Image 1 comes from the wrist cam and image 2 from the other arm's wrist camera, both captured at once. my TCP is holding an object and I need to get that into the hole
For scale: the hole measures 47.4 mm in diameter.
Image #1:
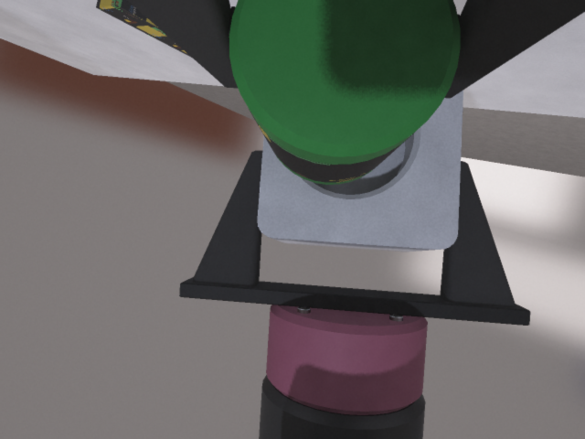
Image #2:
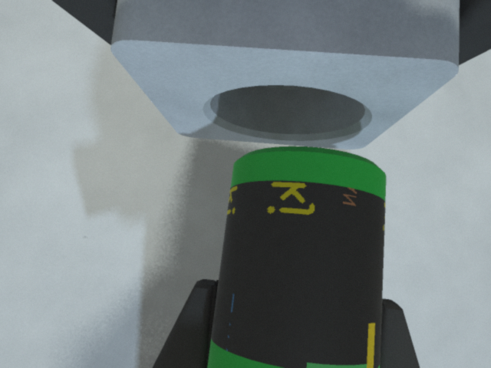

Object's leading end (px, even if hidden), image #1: (330, 119)
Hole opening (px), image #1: (351, 131)
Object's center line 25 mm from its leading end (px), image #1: (334, 97)
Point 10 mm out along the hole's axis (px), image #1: (352, 122)
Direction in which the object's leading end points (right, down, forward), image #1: [0.05, 0.01, 1.00]
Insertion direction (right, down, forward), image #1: [0.07, 0.09, 0.99]
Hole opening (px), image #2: (285, 119)
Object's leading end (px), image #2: (307, 168)
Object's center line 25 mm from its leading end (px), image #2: (300, 251)
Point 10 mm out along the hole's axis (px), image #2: (282, 150)
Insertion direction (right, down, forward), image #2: [0.09, -0.99, 0.13]
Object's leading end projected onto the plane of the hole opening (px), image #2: (310, 120)
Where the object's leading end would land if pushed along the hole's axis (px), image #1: (330, 132)
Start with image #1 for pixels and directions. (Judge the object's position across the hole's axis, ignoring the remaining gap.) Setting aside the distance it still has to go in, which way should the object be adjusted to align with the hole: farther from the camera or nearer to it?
Farther
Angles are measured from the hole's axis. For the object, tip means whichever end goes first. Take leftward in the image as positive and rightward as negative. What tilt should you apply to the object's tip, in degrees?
-1.9°
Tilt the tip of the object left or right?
Right
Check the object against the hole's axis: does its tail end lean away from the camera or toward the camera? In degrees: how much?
4.5° toward
